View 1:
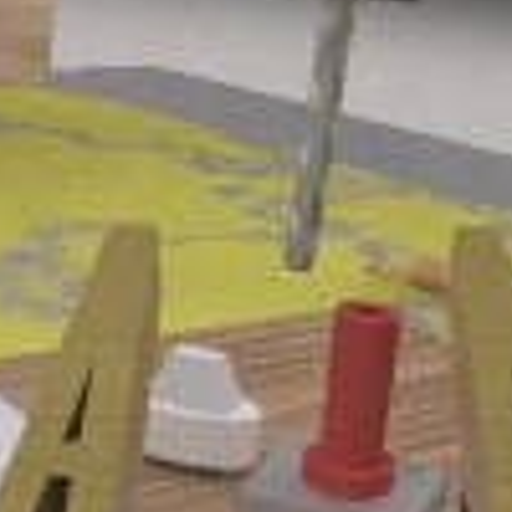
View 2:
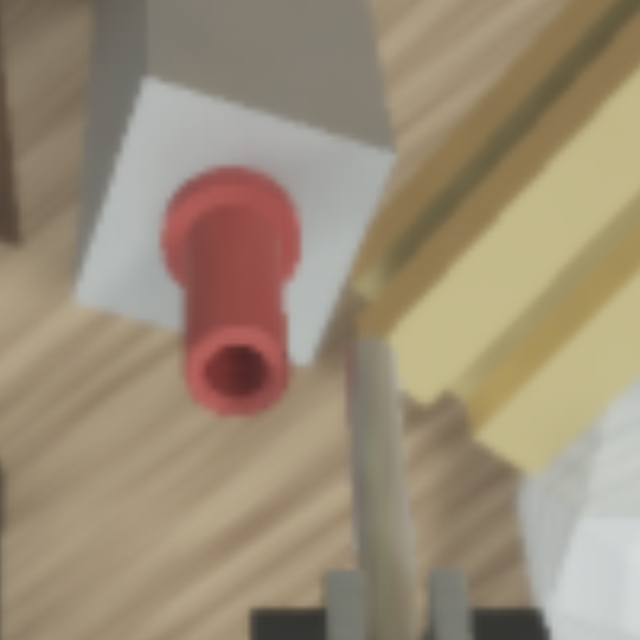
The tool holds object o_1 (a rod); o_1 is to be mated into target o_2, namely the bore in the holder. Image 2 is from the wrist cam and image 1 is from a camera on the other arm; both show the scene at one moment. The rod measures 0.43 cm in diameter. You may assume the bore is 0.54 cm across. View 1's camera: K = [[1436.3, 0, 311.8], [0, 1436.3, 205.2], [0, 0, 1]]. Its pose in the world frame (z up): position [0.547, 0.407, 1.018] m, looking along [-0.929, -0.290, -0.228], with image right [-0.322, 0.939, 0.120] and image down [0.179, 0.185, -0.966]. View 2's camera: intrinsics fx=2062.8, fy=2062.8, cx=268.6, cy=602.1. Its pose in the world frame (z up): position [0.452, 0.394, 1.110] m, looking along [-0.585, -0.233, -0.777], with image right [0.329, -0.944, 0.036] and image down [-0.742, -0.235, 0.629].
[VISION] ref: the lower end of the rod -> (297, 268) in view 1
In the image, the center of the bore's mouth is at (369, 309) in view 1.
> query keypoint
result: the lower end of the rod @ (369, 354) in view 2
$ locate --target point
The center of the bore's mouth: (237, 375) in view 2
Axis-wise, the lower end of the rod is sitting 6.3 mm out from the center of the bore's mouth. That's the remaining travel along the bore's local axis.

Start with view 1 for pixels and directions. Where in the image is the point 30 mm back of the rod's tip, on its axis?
(333, 45)
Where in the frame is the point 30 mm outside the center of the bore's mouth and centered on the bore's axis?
(398, 95)
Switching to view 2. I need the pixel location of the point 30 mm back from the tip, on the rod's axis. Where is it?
(386, 583)
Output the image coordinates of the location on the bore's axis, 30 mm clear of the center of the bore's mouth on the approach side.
(246, 594)
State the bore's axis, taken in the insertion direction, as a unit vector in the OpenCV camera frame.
[-0.04, -0.63, 0.78]
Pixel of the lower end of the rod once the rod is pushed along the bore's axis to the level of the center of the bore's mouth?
(364, 314)
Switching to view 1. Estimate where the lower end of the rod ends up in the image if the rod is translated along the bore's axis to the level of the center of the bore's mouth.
(292, 313)
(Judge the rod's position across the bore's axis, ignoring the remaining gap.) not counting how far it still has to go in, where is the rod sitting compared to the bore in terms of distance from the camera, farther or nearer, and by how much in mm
nearer, 6.4 mm
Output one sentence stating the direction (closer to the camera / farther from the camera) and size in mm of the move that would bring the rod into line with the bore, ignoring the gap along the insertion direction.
Move it 6.4 mm farther from the camera.
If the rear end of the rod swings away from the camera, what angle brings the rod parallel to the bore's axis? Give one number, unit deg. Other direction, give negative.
0
